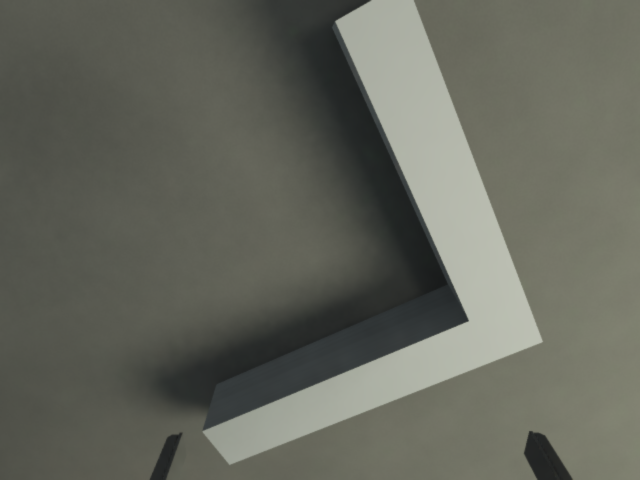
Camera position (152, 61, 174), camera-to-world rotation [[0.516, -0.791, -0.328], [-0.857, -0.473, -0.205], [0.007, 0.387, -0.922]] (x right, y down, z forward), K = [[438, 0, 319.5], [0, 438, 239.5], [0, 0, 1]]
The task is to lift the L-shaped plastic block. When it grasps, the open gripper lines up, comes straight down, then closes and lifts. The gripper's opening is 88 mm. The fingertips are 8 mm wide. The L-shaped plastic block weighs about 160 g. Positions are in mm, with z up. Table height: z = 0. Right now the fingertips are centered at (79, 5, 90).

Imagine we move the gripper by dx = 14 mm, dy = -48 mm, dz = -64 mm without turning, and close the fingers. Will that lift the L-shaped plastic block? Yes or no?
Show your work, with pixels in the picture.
Open fingertips: (352, 338) and (569, 337)
Their height above the table: 26 mm
Way in: clear.
The fingers overlap it by 3 mm from their tips.
Width at the pads: 58 mm
Once gripped, the pads press on it about 20° from head-on.
Weight: about 160 g
Center of mass: (389, 286), 36 mm horizontally from the middle of where it's gripped
The pads can hold that.
Answer: Yes

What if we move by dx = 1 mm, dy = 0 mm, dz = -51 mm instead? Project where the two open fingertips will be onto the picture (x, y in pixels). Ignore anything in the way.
(225, 325) and (466, 325)

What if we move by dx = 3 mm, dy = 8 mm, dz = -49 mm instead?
(206, 318) and (454, 317)
